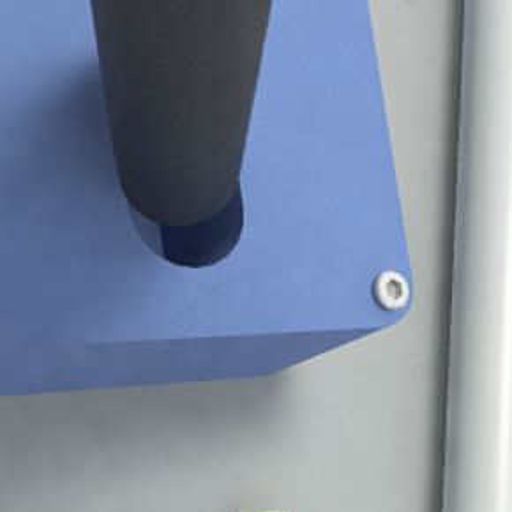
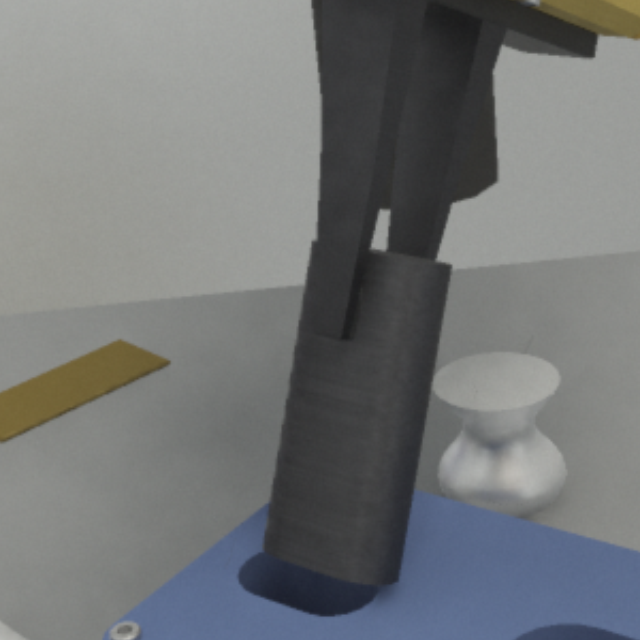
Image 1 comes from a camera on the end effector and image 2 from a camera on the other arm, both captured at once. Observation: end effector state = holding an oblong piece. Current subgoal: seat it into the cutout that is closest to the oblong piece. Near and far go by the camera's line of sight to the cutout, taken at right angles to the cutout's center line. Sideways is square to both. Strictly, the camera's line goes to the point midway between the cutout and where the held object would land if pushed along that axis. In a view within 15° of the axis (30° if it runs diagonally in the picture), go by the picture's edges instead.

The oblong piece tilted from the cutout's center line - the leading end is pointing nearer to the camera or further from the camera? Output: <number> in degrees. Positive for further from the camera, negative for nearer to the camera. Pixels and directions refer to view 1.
18
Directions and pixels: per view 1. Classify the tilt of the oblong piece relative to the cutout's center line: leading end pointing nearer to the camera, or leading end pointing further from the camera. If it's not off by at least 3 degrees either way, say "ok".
Further
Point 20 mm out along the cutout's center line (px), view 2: (297, 496)
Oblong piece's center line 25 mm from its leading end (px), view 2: (349, 443)
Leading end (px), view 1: (171, 122)
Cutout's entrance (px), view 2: (307, 579)
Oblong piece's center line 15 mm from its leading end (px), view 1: (171, 69)
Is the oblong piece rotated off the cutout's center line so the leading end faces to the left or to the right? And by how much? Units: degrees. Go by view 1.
16 degrees right
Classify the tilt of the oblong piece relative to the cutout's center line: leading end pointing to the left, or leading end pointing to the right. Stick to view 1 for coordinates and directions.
Right
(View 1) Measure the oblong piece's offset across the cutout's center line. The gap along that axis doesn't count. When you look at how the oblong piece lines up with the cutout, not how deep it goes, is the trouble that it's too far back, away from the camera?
Yes
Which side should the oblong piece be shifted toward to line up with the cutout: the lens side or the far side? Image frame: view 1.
the lens side
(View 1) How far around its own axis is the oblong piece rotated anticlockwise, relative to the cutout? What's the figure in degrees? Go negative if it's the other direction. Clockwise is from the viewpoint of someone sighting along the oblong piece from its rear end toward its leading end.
1
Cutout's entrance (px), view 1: (180, 162)
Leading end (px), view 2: (329, 562)
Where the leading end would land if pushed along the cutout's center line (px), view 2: (331, 578)
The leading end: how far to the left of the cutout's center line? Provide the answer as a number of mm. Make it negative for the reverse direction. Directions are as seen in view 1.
5
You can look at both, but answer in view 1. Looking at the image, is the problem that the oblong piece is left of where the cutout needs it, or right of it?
It's left of it.
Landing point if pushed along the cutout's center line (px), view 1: (160, 134)
